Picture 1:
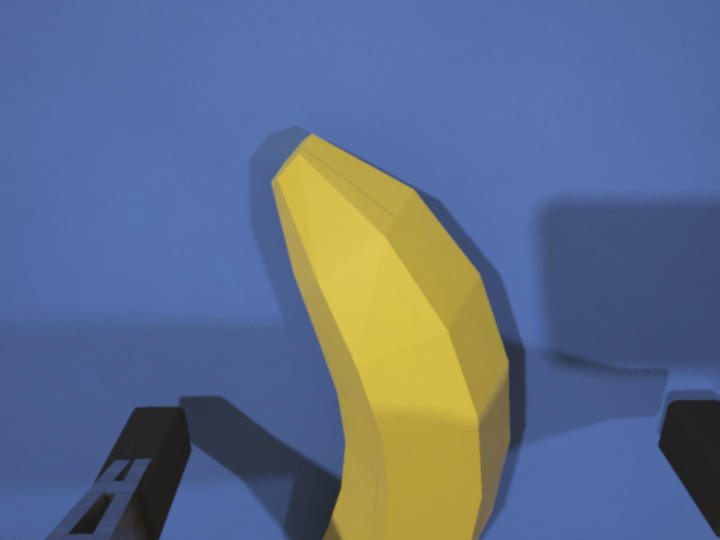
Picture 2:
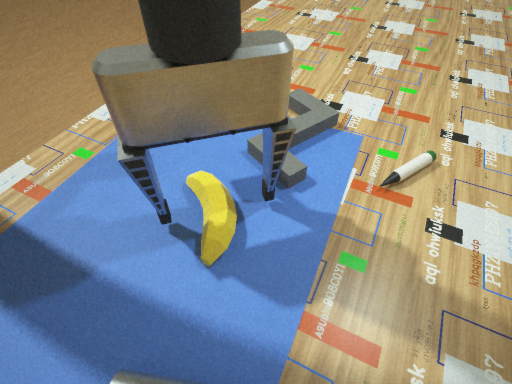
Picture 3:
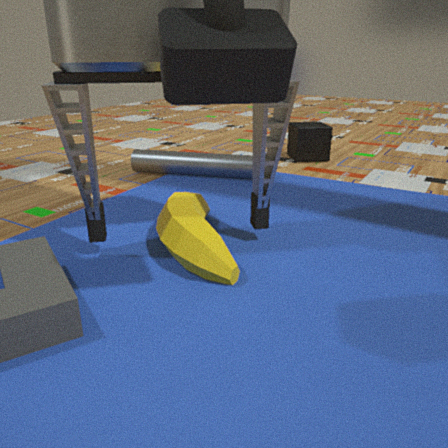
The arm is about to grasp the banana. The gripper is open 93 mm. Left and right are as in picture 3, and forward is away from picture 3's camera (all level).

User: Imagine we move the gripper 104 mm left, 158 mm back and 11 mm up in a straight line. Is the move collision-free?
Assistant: No.
